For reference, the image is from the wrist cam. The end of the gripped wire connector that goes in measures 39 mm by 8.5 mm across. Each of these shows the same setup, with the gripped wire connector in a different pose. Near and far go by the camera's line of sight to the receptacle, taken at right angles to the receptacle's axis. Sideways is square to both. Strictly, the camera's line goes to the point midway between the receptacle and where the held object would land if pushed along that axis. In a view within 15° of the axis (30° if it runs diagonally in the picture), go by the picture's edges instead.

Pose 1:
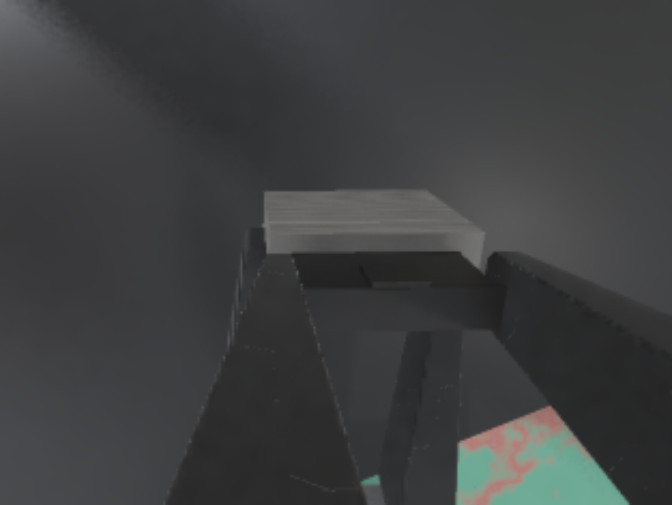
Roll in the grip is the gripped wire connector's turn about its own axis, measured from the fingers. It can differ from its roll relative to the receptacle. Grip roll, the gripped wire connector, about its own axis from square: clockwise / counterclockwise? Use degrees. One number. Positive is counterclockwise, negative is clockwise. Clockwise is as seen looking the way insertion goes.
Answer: 0
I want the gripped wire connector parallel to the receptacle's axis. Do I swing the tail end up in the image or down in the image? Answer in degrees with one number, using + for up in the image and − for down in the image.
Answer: 0
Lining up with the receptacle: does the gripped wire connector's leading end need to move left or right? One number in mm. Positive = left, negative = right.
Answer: 0
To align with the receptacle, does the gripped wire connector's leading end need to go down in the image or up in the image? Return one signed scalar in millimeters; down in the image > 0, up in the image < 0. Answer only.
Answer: 0
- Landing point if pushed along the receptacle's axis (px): (374, 270)

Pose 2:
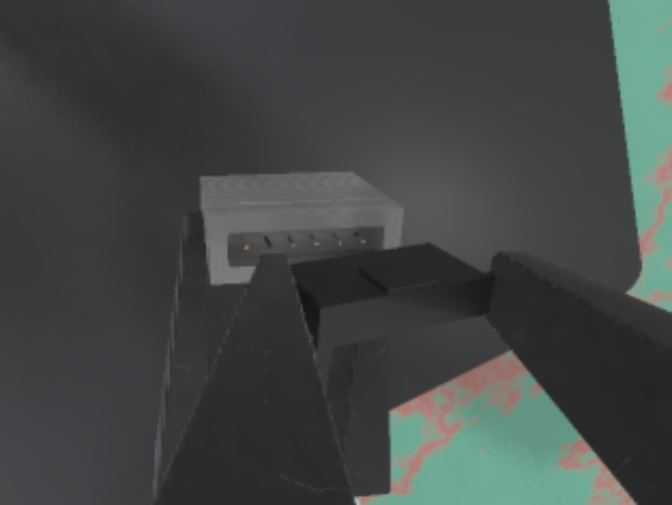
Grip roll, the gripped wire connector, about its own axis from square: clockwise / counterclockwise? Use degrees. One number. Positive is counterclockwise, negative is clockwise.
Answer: -1
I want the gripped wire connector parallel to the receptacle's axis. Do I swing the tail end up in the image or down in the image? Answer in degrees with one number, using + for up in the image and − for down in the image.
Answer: 2
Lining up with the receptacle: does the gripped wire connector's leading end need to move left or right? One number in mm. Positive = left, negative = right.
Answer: 8
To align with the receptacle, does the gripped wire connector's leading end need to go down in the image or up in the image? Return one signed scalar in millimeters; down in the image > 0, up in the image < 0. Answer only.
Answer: -1
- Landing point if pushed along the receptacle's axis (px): (339, 249)

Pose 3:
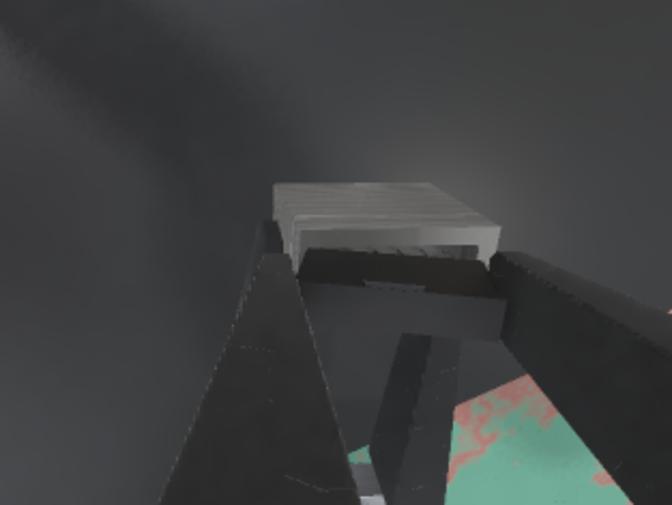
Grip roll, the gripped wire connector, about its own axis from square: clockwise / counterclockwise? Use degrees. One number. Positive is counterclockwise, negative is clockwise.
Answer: 0
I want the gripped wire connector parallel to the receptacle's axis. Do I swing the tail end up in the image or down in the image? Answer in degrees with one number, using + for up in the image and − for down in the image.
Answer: 0
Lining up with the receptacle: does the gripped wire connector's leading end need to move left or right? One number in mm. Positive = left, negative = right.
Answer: -4
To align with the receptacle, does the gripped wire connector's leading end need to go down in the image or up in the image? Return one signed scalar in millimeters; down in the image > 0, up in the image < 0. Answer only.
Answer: 1
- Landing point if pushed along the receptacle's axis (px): (382, 260)

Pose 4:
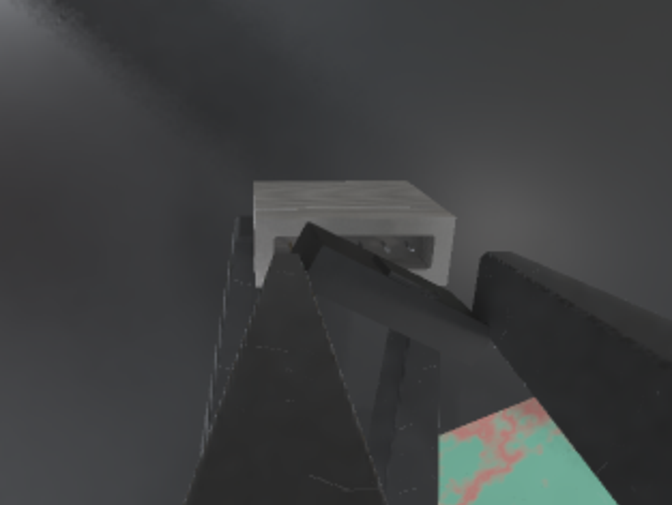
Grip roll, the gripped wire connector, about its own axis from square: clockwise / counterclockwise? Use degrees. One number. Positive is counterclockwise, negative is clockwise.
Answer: -28
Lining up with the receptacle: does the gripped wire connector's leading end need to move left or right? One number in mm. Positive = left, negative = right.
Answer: 1
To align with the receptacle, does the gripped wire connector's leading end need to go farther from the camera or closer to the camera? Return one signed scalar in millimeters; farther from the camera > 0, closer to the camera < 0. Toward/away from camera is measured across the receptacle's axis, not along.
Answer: -2
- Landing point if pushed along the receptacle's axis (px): (362, 256)

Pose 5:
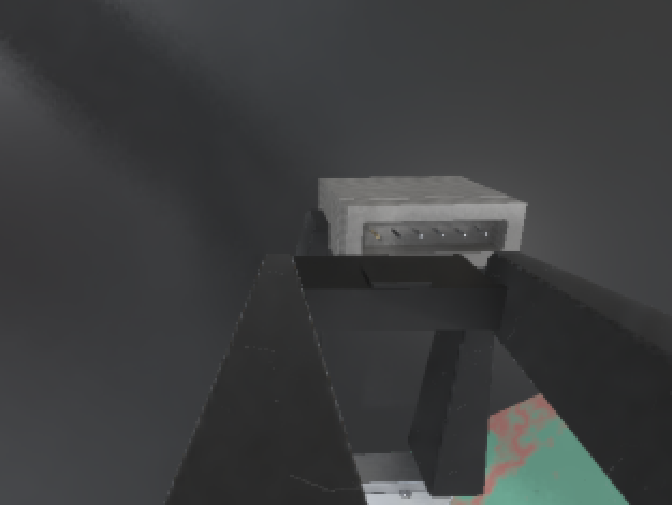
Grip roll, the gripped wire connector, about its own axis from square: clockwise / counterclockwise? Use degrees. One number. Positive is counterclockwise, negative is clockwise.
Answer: 0
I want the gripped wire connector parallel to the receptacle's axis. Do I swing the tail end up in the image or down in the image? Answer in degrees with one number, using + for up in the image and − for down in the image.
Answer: 2
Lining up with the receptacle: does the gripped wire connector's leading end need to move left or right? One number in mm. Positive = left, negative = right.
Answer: -22
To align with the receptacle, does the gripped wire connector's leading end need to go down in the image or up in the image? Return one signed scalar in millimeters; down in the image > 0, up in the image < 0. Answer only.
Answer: -1
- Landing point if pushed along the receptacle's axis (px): (351, 242)

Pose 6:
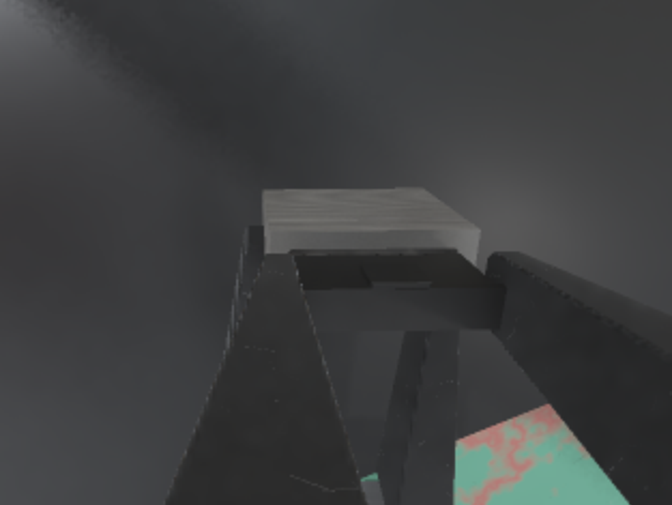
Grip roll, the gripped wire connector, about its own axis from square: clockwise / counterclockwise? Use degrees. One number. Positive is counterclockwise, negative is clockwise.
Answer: 0
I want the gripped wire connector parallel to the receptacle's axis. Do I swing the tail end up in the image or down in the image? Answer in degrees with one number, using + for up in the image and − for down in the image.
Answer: 0
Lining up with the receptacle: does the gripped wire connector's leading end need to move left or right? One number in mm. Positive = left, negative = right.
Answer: 0
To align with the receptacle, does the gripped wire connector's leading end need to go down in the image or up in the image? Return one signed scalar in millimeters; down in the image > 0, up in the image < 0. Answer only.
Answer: 0
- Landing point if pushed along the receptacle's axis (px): (372, 266)

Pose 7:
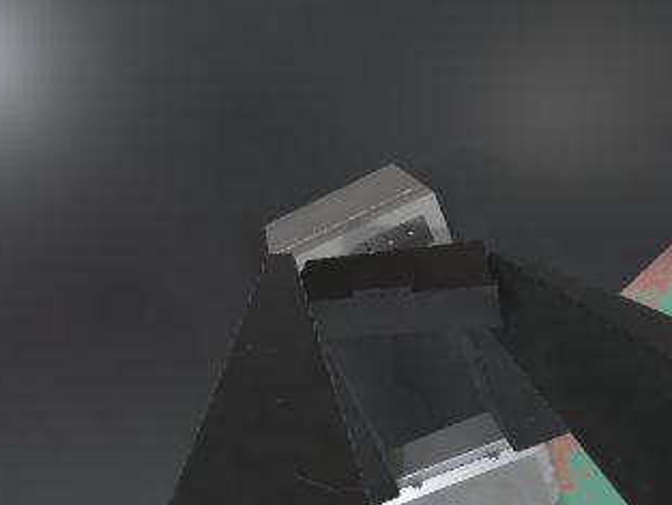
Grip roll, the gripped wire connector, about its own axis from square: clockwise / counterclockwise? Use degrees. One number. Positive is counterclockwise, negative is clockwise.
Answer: 15
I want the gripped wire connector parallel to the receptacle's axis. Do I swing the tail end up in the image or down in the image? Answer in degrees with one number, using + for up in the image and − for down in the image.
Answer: 8
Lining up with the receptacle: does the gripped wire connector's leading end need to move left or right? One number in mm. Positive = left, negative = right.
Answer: 0
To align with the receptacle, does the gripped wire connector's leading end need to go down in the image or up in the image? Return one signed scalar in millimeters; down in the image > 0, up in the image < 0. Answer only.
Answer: 8
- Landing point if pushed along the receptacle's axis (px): (366, 231)

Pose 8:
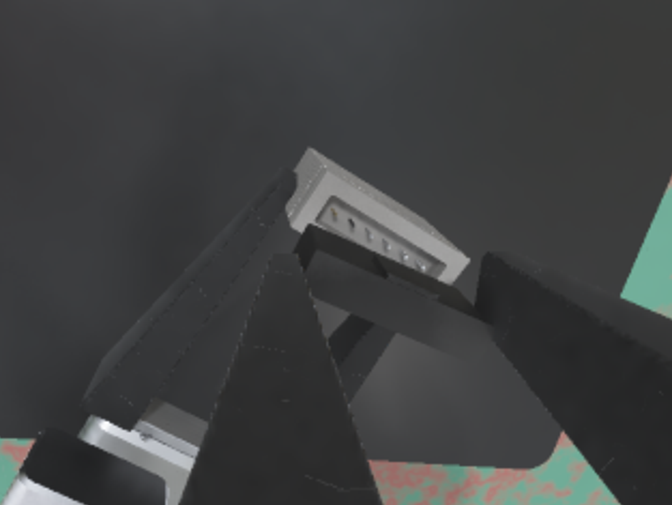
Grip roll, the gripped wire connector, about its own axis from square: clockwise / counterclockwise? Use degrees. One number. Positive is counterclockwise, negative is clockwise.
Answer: -25
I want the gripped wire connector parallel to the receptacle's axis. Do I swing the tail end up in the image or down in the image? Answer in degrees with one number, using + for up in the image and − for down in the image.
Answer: 0
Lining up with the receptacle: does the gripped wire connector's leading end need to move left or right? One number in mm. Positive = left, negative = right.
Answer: -8
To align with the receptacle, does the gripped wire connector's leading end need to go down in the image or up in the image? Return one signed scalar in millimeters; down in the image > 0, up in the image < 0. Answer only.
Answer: 2
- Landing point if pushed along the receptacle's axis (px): (353, 236)
